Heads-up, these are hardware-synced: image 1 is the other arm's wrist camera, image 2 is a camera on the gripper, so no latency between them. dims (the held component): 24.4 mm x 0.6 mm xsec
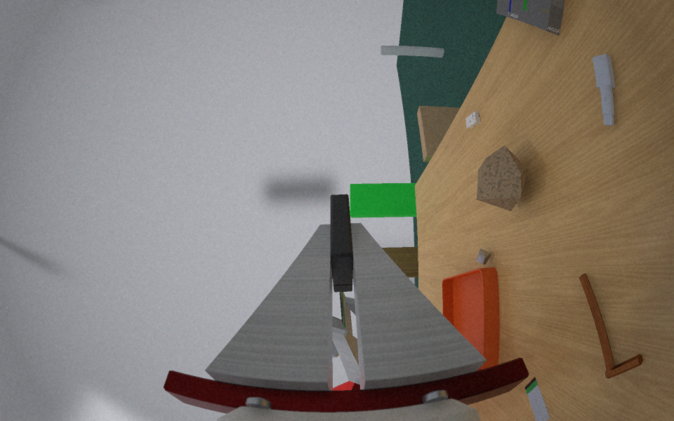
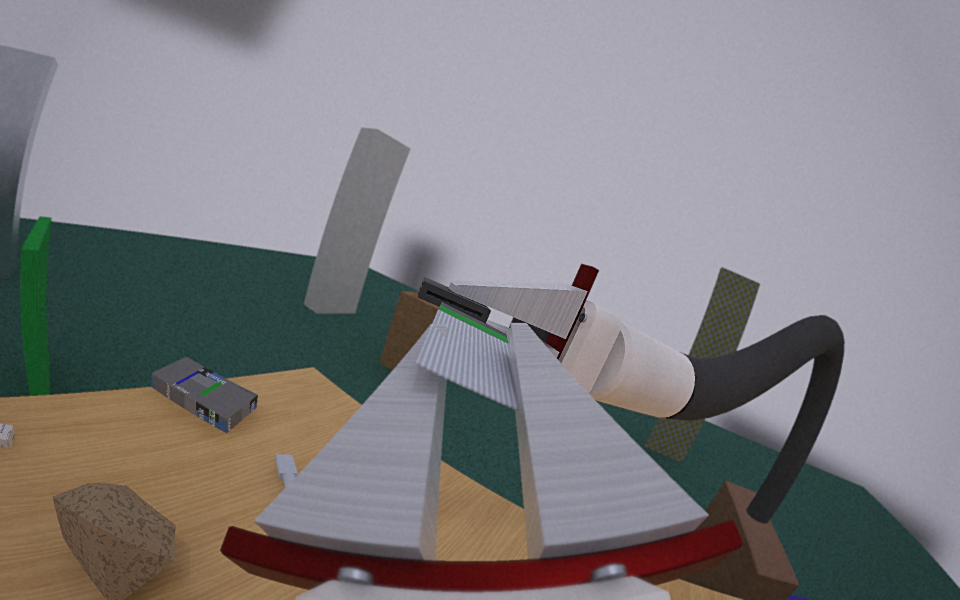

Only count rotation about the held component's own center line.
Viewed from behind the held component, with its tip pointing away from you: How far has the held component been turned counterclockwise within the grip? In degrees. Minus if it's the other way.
-28
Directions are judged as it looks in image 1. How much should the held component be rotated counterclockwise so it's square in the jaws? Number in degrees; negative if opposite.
-28
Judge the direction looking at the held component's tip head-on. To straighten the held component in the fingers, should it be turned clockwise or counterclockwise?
clockwise
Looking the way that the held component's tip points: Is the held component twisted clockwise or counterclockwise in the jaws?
clockwise
